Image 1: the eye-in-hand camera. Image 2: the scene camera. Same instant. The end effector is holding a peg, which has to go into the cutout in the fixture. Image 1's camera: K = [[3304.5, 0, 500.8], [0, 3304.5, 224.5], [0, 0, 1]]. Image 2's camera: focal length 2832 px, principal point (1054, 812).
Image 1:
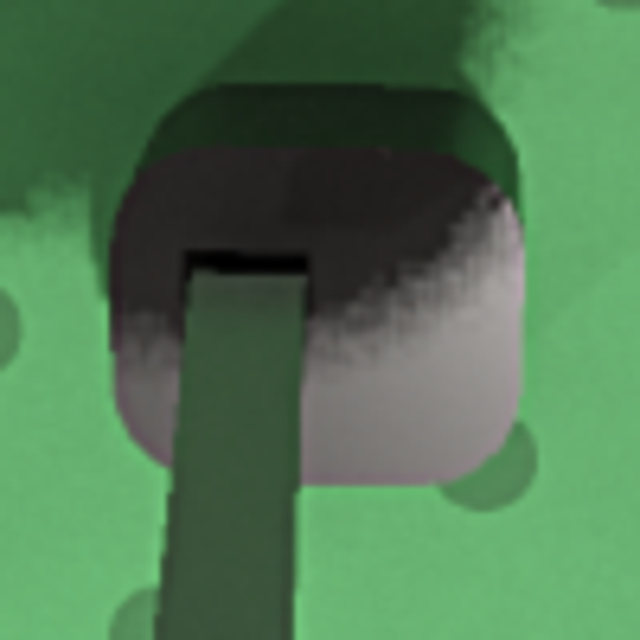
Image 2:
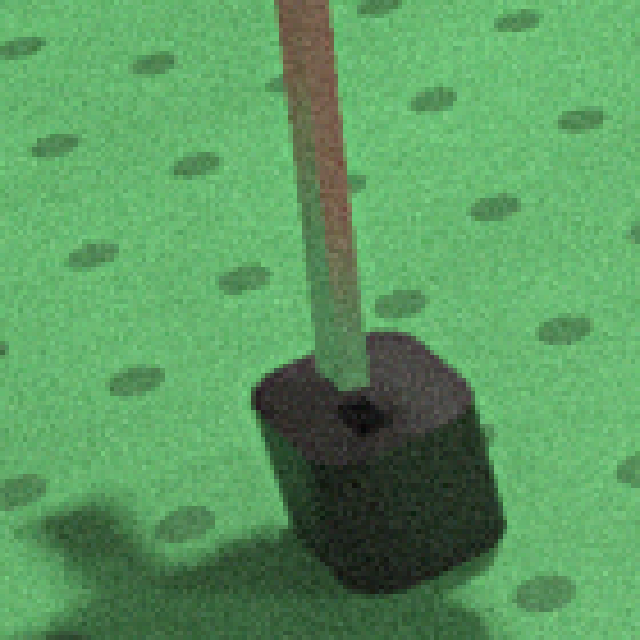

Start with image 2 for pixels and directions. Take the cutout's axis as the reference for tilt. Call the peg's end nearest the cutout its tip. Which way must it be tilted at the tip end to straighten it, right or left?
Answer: right

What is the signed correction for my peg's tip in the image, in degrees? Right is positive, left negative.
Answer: 9°

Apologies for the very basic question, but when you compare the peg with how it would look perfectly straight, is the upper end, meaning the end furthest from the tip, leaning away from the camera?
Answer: Yes

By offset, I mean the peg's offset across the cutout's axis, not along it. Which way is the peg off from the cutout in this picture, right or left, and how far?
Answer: Left, 1 mm
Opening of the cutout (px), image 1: (247, 285)
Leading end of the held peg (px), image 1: (248, 300)
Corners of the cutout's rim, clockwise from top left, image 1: (183, 250), (310, 252), (310, 320), (184, 318)
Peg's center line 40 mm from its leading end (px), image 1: (229, 580)
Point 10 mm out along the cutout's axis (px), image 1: (237, 321)
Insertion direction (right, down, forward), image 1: [0.00, -0.25, 0.97]
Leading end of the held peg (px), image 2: (343, 376)
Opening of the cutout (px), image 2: (362, 416)
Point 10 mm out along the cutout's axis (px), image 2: (344, 357)
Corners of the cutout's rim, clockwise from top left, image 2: (330, 410), (363, 395), (394, 423), (360, 438)
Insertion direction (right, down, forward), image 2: [0.08, 0.74, 0.67]
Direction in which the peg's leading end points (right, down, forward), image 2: [-0.04, 0.83, 0.56]
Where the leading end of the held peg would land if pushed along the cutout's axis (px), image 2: (355, 417)
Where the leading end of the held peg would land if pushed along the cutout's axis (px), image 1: (254, 275)

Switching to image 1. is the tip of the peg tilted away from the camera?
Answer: no

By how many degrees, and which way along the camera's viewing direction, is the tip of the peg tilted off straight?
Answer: 10° toward the camera

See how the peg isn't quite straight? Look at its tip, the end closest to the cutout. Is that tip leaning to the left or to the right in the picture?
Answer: Left

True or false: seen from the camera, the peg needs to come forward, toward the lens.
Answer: False

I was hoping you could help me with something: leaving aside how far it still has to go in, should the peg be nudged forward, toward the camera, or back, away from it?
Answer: back
